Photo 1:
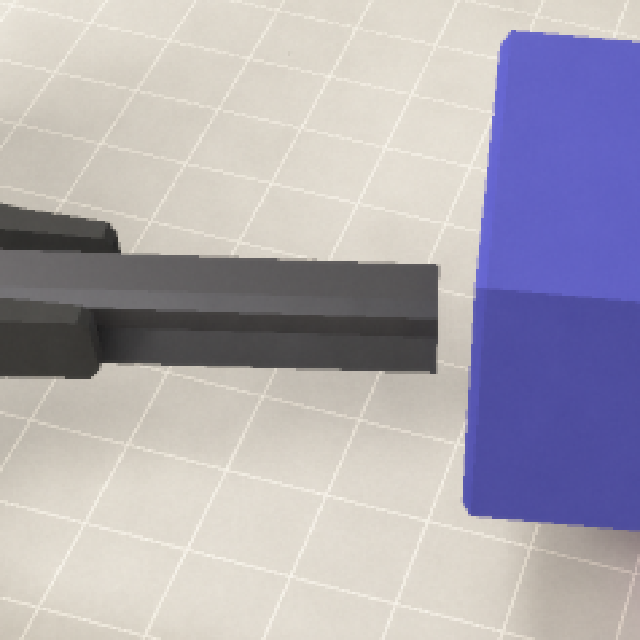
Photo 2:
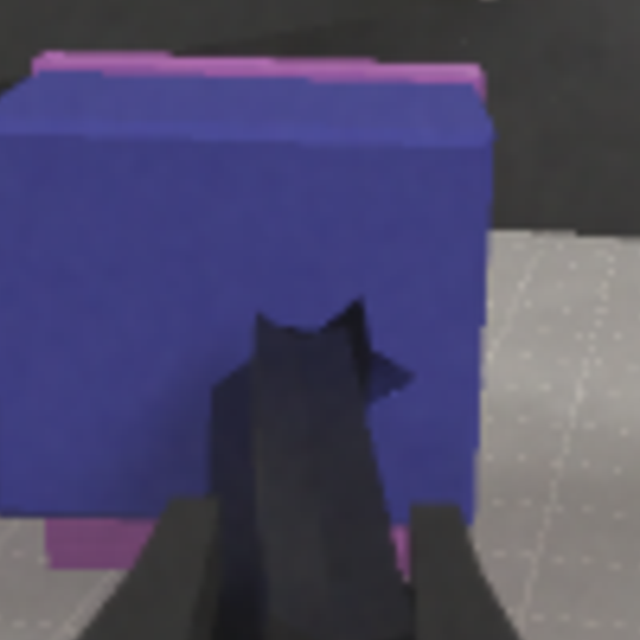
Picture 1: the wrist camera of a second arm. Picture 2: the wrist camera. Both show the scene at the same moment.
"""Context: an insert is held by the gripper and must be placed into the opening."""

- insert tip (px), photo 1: (437, 319)
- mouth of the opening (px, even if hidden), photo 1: (473, 352)
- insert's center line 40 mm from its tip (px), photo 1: (157, 310)
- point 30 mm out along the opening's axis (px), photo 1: (265, 333)
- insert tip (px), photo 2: (288, 378)
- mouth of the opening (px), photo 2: (331, 377)
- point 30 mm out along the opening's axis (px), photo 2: (322, 487)
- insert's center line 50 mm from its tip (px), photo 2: (311, 602)
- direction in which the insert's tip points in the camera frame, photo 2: [-0.09, -0.28, 0.95]
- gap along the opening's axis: 5.6 mm
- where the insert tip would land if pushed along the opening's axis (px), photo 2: (291, 360)
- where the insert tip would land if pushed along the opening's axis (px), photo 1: (476, 323)

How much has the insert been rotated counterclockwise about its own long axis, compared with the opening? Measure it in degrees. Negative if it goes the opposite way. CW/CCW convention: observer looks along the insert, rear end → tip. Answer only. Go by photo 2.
-28

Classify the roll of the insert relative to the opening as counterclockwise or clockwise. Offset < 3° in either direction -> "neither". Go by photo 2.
clockwise

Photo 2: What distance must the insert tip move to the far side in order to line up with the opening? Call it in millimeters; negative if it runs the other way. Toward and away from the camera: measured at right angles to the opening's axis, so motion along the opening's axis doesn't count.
+1.3

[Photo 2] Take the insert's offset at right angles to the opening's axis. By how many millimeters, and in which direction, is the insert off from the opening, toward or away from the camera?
1.3 mm toward the camera

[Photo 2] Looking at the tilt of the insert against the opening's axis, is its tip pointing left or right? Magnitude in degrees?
left, 5°

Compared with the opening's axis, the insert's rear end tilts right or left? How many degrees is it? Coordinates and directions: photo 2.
right, 5°
